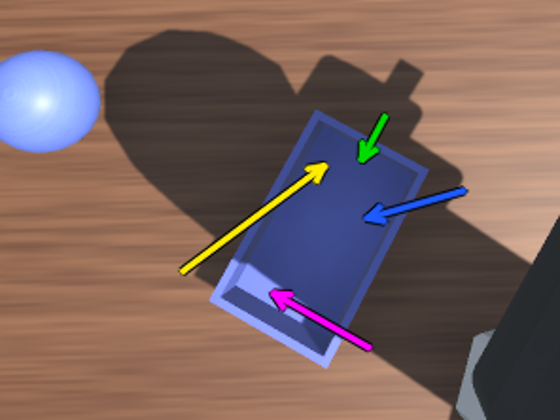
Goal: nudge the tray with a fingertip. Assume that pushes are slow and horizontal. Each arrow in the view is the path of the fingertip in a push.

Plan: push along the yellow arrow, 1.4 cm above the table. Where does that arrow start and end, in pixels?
From [182, 271] to [324, 166]

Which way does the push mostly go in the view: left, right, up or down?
right

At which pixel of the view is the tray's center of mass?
[324, 230]

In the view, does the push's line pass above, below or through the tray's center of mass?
Above it

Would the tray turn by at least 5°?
Yes
